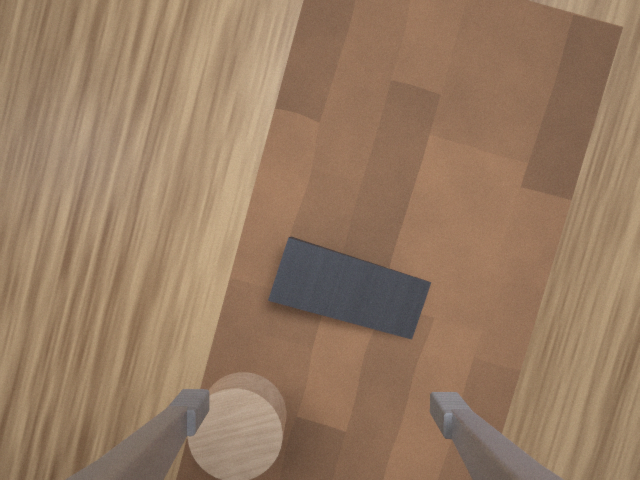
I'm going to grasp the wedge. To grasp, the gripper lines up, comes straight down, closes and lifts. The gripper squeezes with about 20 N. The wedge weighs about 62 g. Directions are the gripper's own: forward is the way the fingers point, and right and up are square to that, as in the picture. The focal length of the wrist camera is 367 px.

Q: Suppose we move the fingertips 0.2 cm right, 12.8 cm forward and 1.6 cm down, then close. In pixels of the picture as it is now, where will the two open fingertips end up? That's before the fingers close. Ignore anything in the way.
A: (268, 336) and (377, 337)

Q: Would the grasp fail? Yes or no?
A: Yes

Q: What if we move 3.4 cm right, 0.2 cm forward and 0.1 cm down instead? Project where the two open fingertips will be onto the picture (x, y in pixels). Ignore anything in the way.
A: (307, 399) and (523, 402)

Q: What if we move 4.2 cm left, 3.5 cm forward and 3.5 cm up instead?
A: (138, 284) and (312, 286)

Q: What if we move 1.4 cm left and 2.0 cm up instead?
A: (171, 344) and (391, 346)

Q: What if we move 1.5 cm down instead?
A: (210, 442) and (428, 444)

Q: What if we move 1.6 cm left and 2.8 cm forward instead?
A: (191, 370) and (371, 372)

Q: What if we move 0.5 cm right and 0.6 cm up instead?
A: (224, 384) and (444, 386)

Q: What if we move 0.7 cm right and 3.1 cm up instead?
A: (229, 312) and (450, 314)

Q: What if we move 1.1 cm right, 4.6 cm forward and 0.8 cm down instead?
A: (262, 370) and (423, 372)
